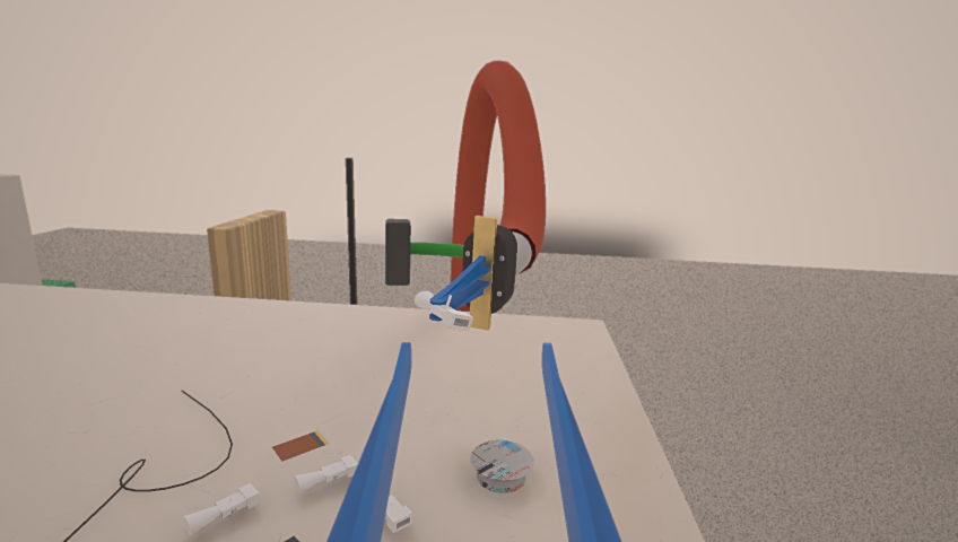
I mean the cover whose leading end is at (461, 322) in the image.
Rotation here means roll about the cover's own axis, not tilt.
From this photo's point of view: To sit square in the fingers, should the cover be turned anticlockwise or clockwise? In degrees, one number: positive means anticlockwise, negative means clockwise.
19
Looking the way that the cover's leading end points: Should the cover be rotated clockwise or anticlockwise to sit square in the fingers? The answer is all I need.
clockwise
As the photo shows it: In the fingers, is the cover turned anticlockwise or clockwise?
clockwise
